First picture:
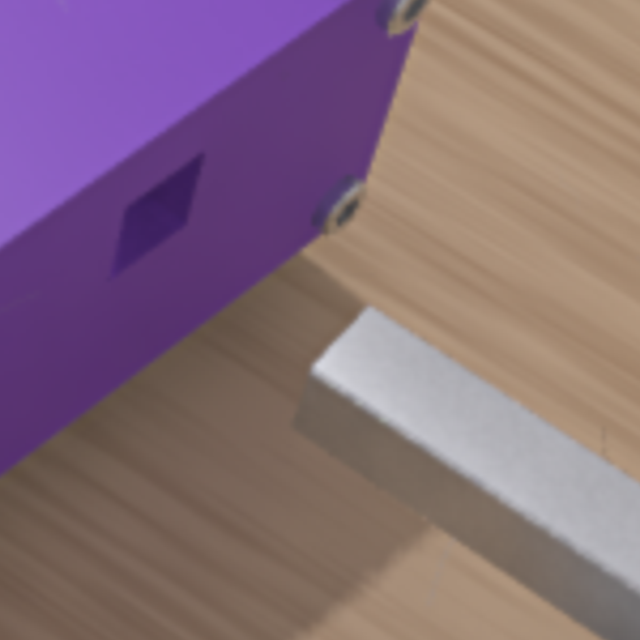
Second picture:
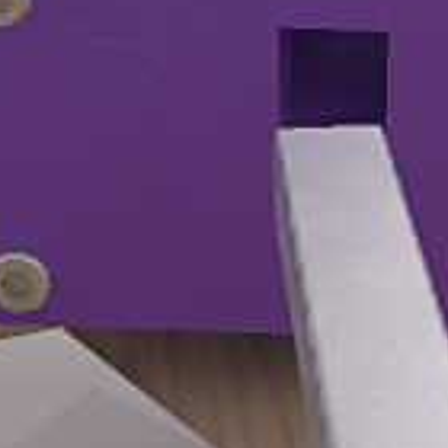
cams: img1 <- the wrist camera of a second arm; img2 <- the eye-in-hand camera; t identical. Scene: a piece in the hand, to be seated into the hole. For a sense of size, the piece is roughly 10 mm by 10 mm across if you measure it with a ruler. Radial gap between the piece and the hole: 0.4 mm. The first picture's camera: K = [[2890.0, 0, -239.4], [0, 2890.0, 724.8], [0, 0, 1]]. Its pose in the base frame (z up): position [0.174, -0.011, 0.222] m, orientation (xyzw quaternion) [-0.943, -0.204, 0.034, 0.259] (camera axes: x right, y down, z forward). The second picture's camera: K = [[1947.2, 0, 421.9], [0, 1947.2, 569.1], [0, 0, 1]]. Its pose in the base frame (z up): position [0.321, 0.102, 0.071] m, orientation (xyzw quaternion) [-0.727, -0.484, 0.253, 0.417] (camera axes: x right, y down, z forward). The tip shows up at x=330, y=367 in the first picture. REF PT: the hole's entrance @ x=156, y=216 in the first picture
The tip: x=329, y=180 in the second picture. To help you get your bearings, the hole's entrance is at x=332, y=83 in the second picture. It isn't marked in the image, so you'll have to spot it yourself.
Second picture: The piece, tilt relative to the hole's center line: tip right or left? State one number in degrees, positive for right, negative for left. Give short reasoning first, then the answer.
Tip at x=329, y=180
30 mm back along its center line: x=363, y=323
If it were straight, that would be at x=312, y=317
The difference has a component of 51.1 px right
At about 12.88 px/mm, that's 51.1 / 12.88 = 4.0 mm
Its back end leans asin(4.0 / 30) = 8° that way, so its tip points left
Final answer: -8
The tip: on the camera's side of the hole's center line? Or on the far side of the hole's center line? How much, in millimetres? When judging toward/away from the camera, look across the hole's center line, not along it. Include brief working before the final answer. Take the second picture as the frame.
The second picture: tip at x=329, y=180, hole at x=332, y=83
The first picture: tip at x=330, y=367, hole at x=156, y=216
Let g be the gap along the axis, d the offset away from the second picture's camera, and s the offset to the right in the second picture
s ≈ 0.9 mm
In the second picture it looks 8.5 mm out along the axis: 0.31 g + 0.95 d - 0.01 s = 8.5
In the first picture it looks 21.5 mm out along the axis: 0.93 g + 0.27 d + 0.25 s = 21.5
Solving: g = 22.4 mm, d = 1.6 mm
Final answer: far side, 1.6 mm
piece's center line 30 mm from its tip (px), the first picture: x=601, y=548
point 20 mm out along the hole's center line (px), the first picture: x=311, y=343
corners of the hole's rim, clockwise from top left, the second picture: x=278, y=27, x=388, y=31, x=385, y=138, x=278, y=134
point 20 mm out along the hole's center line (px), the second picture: x=323, y=152
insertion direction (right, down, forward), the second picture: [0.00, -0.52, 0.85]
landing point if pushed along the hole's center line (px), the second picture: x=339, y=101
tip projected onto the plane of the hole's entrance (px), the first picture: x=158, y=225
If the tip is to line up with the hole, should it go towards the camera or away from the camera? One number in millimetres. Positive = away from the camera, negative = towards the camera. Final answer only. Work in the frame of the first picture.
-1.9
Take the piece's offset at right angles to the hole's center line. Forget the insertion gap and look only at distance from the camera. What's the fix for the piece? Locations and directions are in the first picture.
Move it toward the camera.
